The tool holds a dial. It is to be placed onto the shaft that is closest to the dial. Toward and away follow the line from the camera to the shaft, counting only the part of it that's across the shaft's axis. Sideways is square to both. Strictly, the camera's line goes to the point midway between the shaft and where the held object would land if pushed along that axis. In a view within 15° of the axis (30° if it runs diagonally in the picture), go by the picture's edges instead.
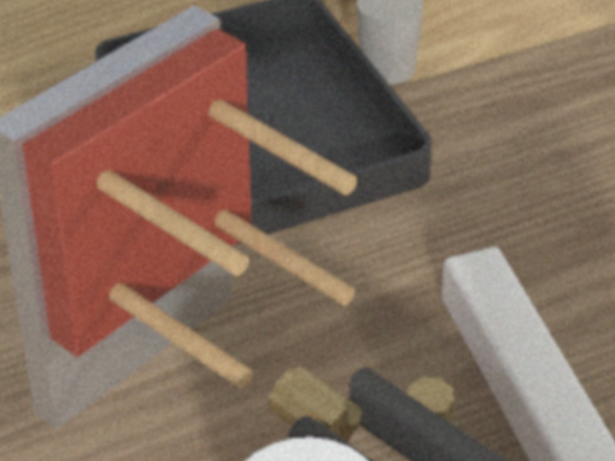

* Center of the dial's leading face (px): (286,389)
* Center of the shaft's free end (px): (245,378)
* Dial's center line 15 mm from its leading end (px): (326,417)
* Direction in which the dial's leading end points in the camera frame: [-0.77, -0.42, 0.49]
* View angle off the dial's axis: 61°
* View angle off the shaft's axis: 61°
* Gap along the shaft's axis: 10.4 mm
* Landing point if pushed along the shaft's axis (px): (259,370)
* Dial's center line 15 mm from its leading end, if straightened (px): (327,416)
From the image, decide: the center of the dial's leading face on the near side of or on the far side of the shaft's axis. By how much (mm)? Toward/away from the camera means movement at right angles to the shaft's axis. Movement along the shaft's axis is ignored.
3.8 mm to the far side
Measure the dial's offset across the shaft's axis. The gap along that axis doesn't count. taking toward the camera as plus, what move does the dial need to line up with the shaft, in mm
+3.8 mm
